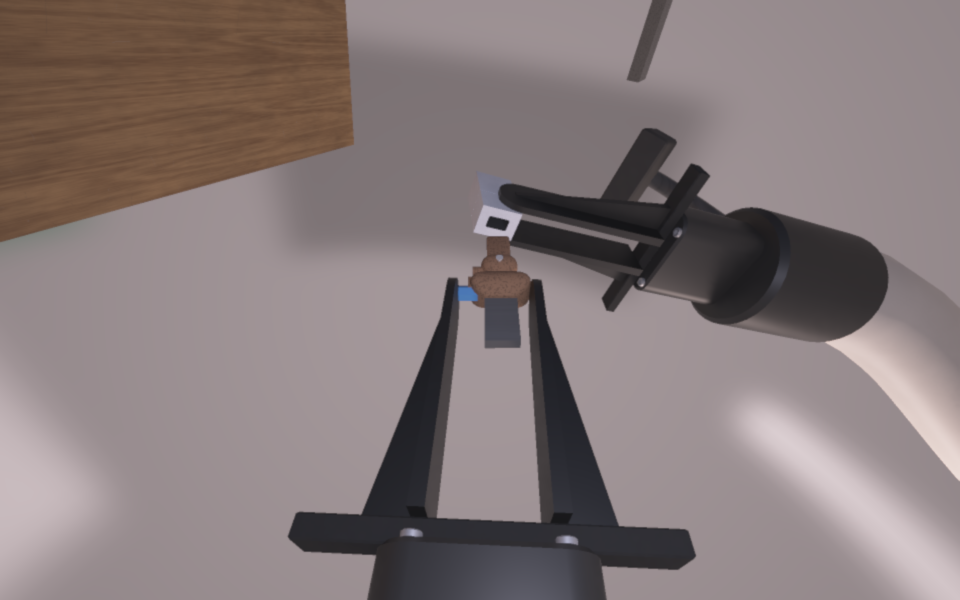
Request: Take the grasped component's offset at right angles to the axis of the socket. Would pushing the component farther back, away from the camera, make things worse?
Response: Yes
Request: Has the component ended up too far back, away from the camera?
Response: Yes
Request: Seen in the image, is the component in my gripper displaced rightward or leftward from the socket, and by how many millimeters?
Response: Leftward, 1.8 mm
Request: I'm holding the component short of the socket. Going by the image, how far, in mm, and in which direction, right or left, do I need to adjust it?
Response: 1.8 mm, right
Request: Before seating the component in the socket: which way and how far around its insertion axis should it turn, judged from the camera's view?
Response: clockwise 19°
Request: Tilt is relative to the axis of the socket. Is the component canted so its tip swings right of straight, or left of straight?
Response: Right
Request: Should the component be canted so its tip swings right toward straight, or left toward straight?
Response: Left
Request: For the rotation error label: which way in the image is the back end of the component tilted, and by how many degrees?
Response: Left, 6°
